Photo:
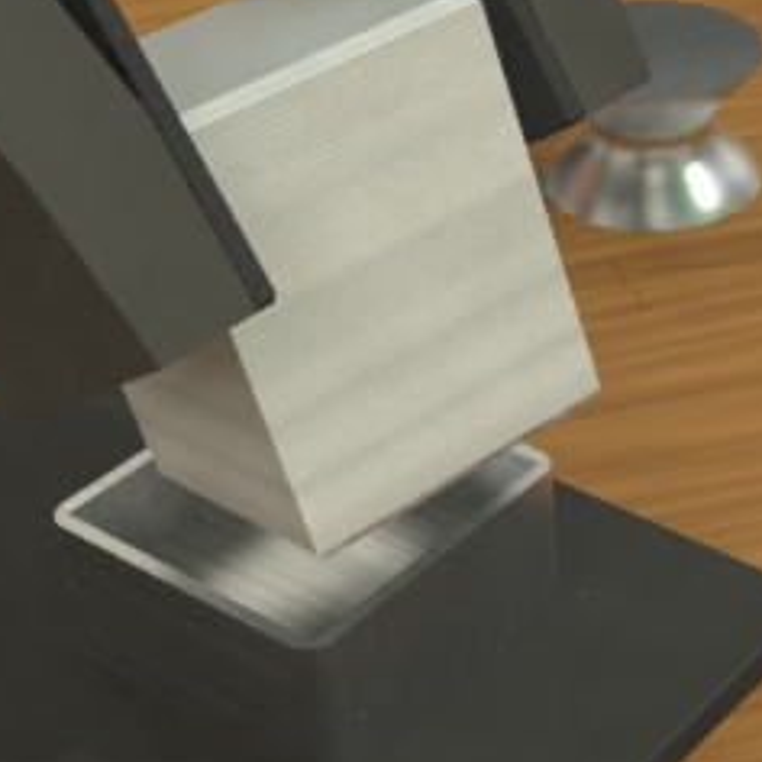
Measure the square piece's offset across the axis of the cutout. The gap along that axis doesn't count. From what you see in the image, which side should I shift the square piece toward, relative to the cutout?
The left
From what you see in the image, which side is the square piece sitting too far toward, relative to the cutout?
The right
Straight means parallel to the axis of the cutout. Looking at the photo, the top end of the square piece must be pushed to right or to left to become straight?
right
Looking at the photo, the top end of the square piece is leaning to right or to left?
left
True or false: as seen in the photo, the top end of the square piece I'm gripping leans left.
True
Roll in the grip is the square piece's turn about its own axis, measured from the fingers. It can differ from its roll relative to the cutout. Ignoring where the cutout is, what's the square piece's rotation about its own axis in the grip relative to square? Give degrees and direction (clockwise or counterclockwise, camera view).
14.4° clockwise
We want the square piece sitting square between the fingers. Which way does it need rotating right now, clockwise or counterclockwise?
It needs rotating counterclockwise, by 14.4°.
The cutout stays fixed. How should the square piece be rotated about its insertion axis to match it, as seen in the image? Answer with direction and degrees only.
counterclockwise 13.6 degrees
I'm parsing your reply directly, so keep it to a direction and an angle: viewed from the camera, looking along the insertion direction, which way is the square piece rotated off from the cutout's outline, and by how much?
clockwise 13.6°
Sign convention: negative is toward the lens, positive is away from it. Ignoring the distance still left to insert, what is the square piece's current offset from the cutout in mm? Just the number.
-3.0
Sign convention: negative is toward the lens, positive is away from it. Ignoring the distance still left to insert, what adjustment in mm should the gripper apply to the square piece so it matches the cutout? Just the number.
3.0
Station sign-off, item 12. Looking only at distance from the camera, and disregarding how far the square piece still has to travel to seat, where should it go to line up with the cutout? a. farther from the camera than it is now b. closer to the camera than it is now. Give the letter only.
a
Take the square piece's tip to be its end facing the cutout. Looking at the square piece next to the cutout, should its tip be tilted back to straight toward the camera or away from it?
Its tip should be tilted back away from the camera.
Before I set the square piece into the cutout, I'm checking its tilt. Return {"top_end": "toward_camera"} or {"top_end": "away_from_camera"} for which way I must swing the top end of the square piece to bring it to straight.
{"top_end": "toward_camera"}
